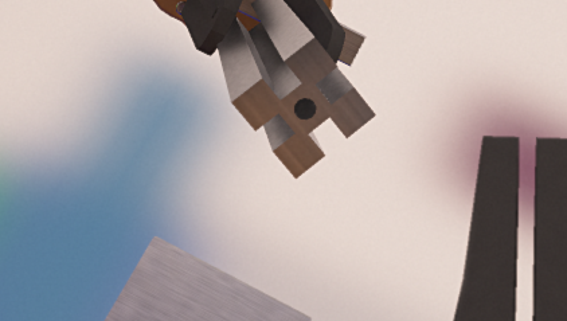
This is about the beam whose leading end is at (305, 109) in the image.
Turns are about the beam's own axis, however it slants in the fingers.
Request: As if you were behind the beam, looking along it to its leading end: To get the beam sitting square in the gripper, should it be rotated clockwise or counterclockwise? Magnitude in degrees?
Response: 25° clockwise

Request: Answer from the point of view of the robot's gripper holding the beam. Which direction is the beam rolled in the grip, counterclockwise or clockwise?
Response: Counterclockwise
